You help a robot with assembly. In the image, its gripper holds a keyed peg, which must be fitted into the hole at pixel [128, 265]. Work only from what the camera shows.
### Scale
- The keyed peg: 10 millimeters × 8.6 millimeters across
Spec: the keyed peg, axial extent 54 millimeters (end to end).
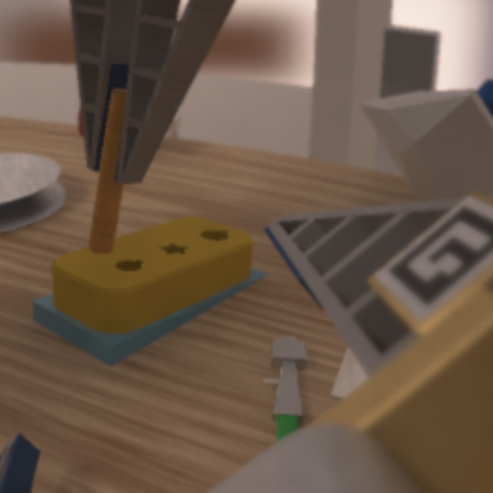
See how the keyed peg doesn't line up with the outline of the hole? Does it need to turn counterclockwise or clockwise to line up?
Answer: clockwise
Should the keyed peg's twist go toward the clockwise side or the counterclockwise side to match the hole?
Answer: clockwise
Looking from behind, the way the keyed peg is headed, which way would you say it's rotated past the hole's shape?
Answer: Counterclockwise.
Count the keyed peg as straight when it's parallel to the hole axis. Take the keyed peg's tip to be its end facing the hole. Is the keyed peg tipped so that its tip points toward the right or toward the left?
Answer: Its tip points toward the left.
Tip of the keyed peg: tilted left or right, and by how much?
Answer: Left by 8°
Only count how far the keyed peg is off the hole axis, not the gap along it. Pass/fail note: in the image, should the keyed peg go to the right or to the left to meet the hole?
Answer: To the right
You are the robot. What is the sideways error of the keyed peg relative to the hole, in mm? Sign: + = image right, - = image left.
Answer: -9.7 mm
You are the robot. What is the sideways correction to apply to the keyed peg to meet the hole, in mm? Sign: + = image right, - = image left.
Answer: +9.7 mm
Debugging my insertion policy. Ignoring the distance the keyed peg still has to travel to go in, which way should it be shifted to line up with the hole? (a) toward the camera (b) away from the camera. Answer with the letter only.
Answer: b
